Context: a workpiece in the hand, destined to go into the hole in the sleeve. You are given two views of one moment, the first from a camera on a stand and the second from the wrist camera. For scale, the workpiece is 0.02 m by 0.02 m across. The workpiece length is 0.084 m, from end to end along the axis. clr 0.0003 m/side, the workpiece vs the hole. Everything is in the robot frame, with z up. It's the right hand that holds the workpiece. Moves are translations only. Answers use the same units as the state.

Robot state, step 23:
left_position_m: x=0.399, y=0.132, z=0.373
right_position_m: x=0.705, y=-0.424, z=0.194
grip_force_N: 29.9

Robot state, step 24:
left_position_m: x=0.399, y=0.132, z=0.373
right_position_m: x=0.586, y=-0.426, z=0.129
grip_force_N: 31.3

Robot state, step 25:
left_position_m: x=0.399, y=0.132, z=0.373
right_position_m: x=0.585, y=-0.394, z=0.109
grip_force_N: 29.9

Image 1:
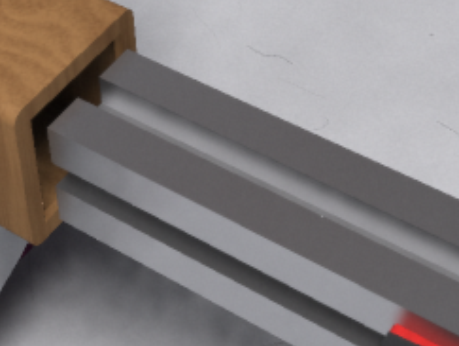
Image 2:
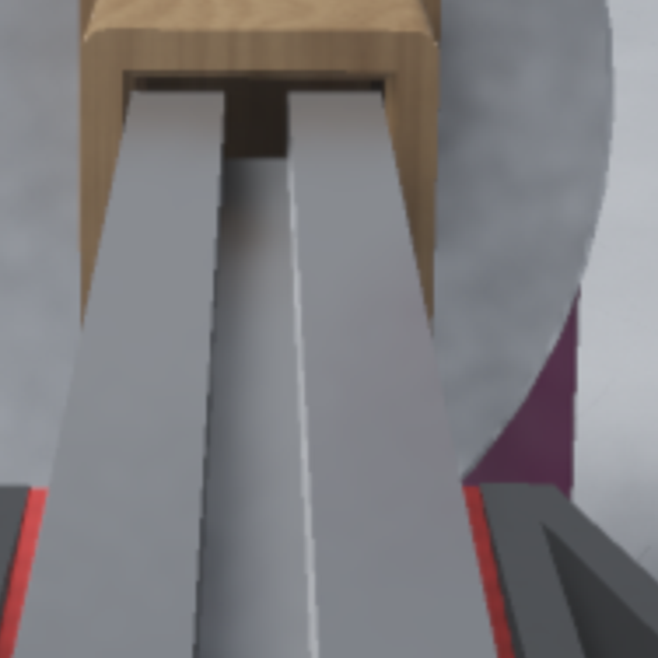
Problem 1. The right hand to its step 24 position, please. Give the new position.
x=0.586, y=-0.426, z=0.129
